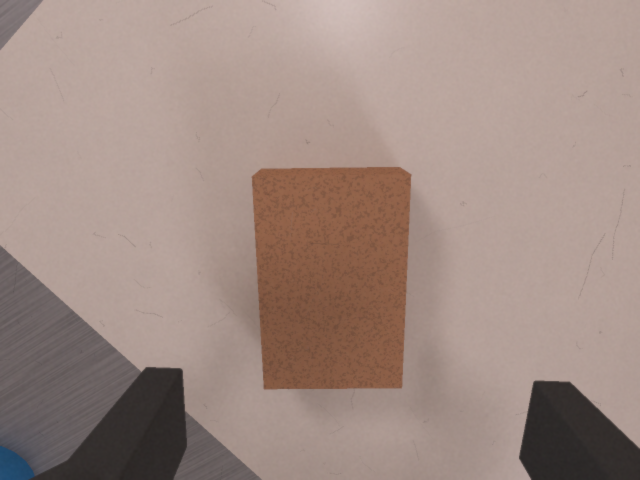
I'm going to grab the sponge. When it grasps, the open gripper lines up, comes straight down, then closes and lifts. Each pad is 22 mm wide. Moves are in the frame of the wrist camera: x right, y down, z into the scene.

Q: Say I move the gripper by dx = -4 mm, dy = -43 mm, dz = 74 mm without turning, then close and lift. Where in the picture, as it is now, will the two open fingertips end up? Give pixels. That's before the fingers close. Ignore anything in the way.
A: [231, 232] and [428, 239]

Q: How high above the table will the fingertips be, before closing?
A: 21 mm

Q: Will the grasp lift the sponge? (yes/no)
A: yes

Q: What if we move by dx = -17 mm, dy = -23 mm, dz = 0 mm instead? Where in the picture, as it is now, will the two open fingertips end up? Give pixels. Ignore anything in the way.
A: [115, 313] and [455, 325]
